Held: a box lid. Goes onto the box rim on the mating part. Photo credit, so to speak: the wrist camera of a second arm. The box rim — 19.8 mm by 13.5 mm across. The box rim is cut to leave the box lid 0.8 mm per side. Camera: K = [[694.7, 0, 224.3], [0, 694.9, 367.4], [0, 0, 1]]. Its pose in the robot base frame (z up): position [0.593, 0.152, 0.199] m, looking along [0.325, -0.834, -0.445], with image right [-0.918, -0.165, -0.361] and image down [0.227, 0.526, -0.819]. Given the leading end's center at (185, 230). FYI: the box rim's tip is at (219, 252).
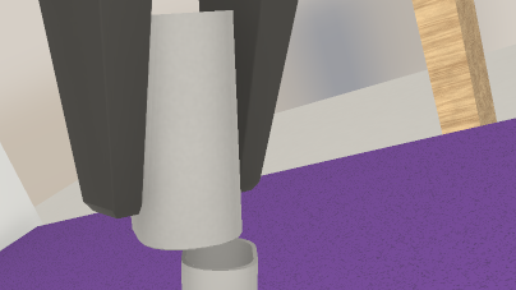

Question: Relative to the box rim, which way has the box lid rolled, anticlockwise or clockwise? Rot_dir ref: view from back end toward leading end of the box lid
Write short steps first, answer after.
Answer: Across its leading end, its midline runs from (136, 236) to (234, 224)
Matched to the box rim, that would run from (135, 232) to (236, 227)
So it's rolled about 15° anticlockwise
So: anticlockwise
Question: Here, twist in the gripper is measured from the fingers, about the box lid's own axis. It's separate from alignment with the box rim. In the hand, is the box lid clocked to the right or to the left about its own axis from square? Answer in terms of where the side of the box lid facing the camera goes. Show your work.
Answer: Across its leading end, its midline runs from (136, 236) to (234, 224)
Square in the fingers, that would run from (147, 242) to (220, 218)
So it's rolled about 31° to the left
So: left
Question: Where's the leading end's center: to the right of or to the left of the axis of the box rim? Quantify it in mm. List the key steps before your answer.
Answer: Leading end at (185, 230), box rim at (219, 252)
Gap along the axis ≈ 3.3 mm
Pushed straight on, it lands at (186, 247)
Its miss has a component of 33.4 px to the left
Scale that way ≈ 5.5 px/mm
Offset = 33.4 / 5.5 = 6.1 mm
So: left, 6.1 mm
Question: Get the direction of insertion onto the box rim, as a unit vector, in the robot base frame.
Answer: [0.36, 0.09, -0.93]
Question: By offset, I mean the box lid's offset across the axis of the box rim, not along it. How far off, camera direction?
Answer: 2.9 mm too far from the camera.
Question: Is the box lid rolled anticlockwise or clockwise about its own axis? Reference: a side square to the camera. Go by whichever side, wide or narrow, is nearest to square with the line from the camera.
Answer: anticlockwise
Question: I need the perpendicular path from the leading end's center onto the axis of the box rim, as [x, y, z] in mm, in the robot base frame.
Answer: [-6.1, 1.7, -2.2]
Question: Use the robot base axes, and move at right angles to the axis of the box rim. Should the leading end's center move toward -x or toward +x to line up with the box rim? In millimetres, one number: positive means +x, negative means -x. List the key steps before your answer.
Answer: Move to the right ≈ 6.1 mm, along [-0.91, -0.19, -0.37]
Move further from the camera ≈ -2.9 mm, along [0.21, -0.98, -0.01]
x: 6.1 × -0.91 + -2.9 × 0.21 = -6.2 mm
So: -6.2
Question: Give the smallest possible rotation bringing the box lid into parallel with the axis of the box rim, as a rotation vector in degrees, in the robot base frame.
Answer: [1, -3, 0]
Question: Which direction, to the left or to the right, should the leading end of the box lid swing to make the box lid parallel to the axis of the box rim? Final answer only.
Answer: left
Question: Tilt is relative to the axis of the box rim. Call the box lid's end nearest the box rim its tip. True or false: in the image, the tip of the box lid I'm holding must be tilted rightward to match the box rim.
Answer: False
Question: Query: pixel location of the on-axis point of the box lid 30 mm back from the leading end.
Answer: (171, 48)
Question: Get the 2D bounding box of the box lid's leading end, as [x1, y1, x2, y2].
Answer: [132, 212, 242, 251]
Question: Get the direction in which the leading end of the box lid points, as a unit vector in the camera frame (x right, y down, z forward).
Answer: [0.05, 0.89, 0.46]
